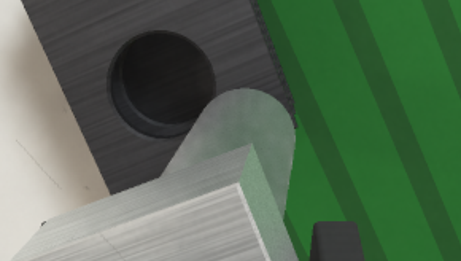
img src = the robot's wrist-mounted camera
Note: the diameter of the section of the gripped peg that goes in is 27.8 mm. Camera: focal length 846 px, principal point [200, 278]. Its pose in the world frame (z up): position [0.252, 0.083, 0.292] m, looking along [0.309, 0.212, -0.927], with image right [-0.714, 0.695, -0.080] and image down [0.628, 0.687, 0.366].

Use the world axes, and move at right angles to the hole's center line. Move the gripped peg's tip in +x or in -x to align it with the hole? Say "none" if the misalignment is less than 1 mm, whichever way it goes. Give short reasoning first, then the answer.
Move right ≈ -25.0 mm, along [-0.72, 0.70, 0.00]
Move down in the image ≈ -11.2 mm, along [0.70, 0.72, 0.00]
x: -25.0 × -0.72 + -11.2 × 0.7 = 10.2 mm
=> +x

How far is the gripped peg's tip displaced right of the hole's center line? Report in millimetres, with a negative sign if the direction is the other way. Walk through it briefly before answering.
Leading end at [244, 139], hole at [161, 87]
Gap along the axis ≈ 15.7 mm
Pushed straight in, it lands at [246, 127]
Its miss has a component of 85.6 px right
Scale that way ≈ 3.42 px/mm
Offset = 85.6 / 3.42 = 25.0 mm
=> 25.0

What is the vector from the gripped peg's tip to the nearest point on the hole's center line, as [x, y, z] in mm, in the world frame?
[10.1, -25.5, 0.0]

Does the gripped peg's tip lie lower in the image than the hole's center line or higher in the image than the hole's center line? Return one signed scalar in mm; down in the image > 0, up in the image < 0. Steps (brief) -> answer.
Leading end at [244, 139], hole at [161, 87]
Gap along the axis ≈ 15.7 mm
Pushed straight in, it lands at [246, 127]
Its miss has a component of 38.7 px down in the image
Scale that way ≈ 3.45 px/mm
Offset = 38.7 / 3.45 = 11.2 mm
=> 11.2

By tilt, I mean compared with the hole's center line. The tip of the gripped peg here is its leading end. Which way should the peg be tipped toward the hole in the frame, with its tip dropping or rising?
dropping

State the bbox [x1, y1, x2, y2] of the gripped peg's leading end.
[195, 88, 295, 187]

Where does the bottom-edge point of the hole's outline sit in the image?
[161, 139]

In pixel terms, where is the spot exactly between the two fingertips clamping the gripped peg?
[199, 244]

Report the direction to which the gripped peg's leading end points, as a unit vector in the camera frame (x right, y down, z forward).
[0.14, -0.39, 0.91]
